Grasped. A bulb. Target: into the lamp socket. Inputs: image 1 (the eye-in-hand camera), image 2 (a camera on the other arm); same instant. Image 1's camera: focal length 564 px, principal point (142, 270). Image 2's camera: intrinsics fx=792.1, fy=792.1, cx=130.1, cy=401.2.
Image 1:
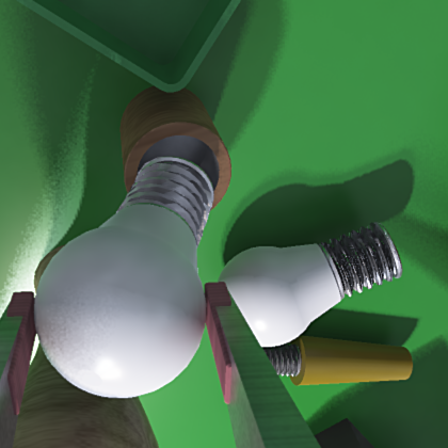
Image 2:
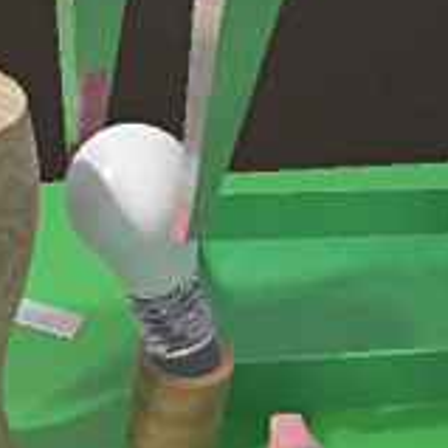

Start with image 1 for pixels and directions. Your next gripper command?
Swing the bulb's back end 23 degrees right and 5 degrees towards the camera, pivoting on its leading end. Move the bulb 1.9 mm right and 1.3 mm towards the camera. Then push it straight in.

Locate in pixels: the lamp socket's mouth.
(178, 175)

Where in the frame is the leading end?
(175, 189)

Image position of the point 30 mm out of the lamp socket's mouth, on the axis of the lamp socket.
(190, 218)

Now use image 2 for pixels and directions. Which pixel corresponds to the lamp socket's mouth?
(185, 352)

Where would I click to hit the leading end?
(181, 337)

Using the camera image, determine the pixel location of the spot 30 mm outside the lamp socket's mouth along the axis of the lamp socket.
(196, 283)

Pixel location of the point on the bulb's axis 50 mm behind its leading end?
(136, 208)

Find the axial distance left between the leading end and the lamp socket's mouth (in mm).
6.6 mm

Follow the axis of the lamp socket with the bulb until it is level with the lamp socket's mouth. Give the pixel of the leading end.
(178, 352)

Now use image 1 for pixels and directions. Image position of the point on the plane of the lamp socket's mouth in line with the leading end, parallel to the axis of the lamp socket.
(173, 180)

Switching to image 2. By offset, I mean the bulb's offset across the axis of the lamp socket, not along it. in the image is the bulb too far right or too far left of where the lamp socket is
too far left

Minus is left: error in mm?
-2.3 mm

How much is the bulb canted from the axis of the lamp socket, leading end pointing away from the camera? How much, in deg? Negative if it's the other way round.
-5

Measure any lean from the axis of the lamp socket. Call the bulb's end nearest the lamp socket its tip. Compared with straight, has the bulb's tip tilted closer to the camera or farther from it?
Closer to the camera.
